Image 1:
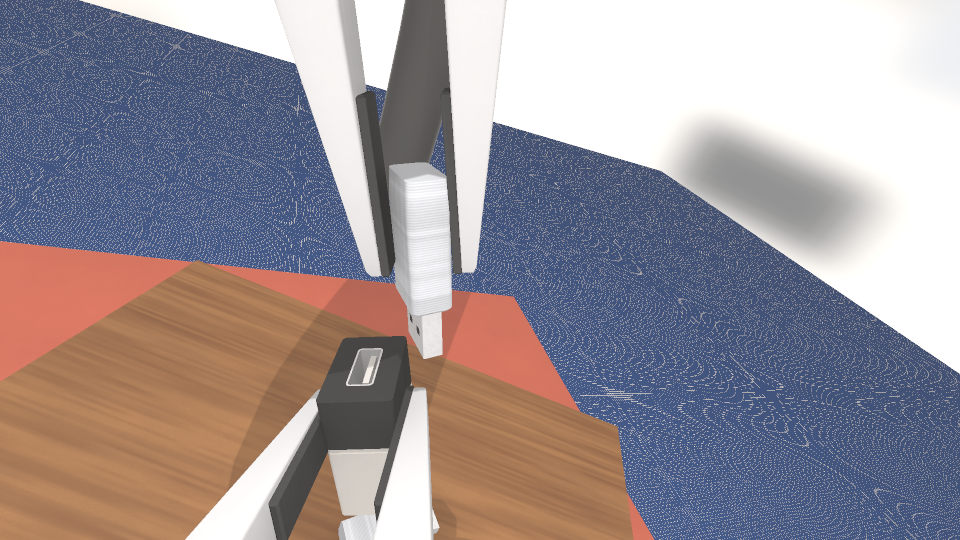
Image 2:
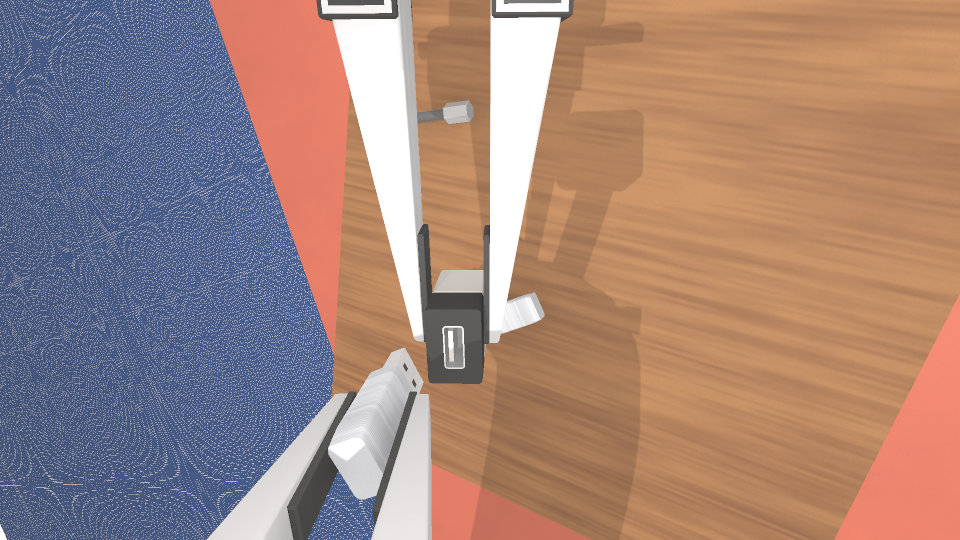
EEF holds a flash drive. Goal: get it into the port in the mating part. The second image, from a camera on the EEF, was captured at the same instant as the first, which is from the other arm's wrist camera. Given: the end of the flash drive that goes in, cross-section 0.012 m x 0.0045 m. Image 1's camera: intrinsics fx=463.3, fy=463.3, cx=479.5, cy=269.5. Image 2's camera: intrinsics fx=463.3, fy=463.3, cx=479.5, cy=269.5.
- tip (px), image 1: (425, 343)
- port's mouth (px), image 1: (365, 366)
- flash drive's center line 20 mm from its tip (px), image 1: (421, 265)
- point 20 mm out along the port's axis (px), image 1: (352, 287)
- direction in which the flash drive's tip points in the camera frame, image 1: [-0.01, 0.90, 0.45]
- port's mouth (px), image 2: (453, 347)
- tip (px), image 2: (407, 367)
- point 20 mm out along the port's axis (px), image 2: (445, 387)
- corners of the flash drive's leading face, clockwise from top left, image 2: (390, 352), (405, 346), (424, 382), (410, 387)
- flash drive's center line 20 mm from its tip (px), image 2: (387, 409)
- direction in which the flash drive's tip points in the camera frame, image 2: [0.09, -0.31, 0.95]
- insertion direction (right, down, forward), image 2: [0.05, -0.32, 0.95]
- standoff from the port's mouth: 2 mm
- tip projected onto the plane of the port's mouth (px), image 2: (409, 363)
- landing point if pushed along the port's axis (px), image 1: (425, 350)

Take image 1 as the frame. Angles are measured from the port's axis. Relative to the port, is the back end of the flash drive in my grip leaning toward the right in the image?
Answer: Yes

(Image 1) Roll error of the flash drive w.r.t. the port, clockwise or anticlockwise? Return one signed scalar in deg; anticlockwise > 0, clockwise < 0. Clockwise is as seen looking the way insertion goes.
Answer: +23

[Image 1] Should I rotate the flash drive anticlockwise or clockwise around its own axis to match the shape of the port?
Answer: clockwise

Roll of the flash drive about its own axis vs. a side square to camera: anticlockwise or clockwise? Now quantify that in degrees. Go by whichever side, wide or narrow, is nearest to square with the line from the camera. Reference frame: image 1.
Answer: 16° anticlockwise

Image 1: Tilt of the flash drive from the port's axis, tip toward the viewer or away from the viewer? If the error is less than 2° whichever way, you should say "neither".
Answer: neither

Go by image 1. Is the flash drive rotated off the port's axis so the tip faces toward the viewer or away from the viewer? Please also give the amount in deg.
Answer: 1° away

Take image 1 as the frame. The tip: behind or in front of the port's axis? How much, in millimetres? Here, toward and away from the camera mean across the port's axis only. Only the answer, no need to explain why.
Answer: 2 mm behind

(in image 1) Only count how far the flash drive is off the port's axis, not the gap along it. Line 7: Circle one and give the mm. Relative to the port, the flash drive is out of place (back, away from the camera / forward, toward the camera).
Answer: Back, away from the camera, 2 mm

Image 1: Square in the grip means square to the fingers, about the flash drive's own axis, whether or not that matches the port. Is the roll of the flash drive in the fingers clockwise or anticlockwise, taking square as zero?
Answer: anticlockwise

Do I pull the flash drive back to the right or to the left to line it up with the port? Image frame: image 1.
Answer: left

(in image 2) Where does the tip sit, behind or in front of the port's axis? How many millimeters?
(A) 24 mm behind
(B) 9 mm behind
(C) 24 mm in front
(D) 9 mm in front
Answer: B

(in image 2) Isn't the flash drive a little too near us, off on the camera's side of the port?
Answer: No

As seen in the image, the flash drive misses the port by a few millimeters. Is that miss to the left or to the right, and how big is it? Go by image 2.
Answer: To the left, 11 mm

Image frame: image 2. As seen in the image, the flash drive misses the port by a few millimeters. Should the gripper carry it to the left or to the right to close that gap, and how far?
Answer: To the right, 11 mm
